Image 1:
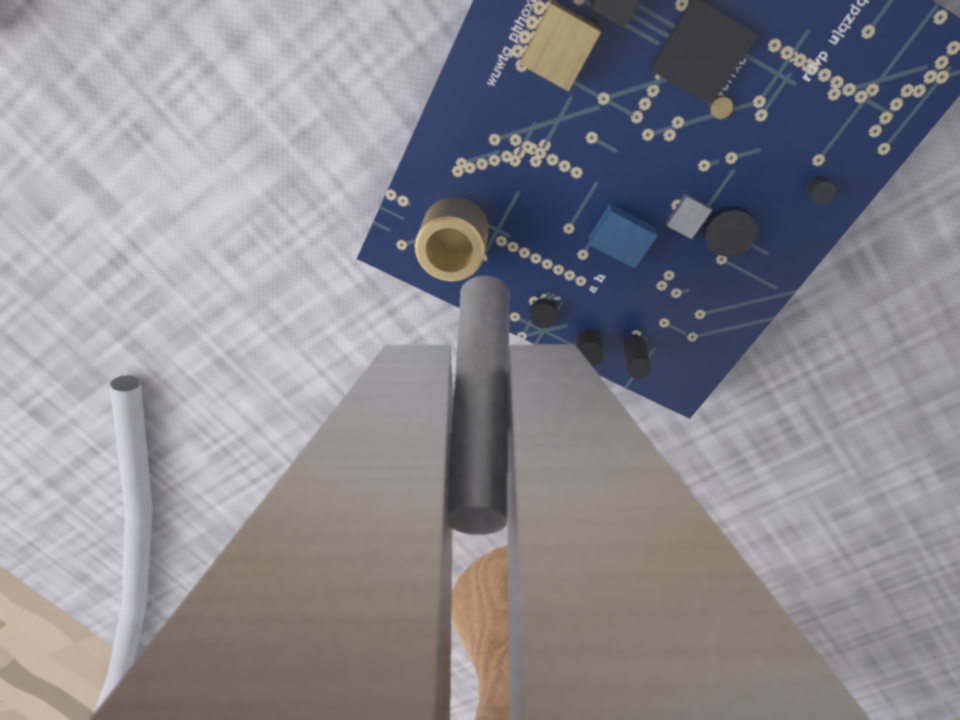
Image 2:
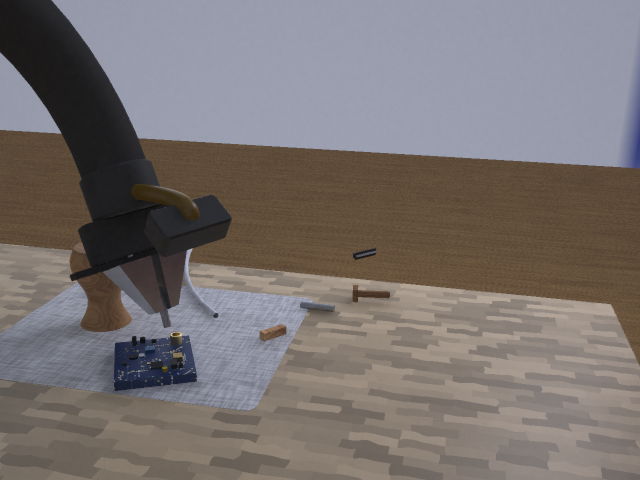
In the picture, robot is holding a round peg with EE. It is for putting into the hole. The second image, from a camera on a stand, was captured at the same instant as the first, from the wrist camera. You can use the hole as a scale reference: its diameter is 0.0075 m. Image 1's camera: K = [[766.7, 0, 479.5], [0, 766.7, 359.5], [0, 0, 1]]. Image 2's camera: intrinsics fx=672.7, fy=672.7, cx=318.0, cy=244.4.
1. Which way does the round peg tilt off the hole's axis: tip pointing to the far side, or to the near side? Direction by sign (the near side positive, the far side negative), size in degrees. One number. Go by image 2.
+16
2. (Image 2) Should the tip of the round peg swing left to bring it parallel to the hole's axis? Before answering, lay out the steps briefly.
Tip at (167, 326)
10 mm back along its center line: (165, 316)
If it were straight, that would be at (167, 316)
The difference has a component of 2.3 px left
At about 1.12 px/mm, that's 2.3 / 1.12 = 2.1 mm
Its rear end leans asin(2.1 / 10) = 12° that way, so its tip points right
Final answer: yes
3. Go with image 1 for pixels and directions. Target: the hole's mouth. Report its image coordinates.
(449, 250)
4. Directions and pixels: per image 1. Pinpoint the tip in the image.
(485, 293)
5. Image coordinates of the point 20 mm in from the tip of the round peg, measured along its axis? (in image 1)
(480, 404)
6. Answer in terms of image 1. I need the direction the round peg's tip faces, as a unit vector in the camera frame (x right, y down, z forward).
[0.03, -0.78, 0.62]
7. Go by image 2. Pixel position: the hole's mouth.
(175, 334)
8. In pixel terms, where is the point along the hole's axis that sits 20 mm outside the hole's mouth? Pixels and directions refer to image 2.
(174, 314)
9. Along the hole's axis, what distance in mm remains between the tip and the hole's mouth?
8.4 mm
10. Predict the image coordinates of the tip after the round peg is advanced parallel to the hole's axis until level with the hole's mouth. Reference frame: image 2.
(168, 335)
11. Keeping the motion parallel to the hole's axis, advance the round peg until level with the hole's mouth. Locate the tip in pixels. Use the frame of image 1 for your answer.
(489, 269)
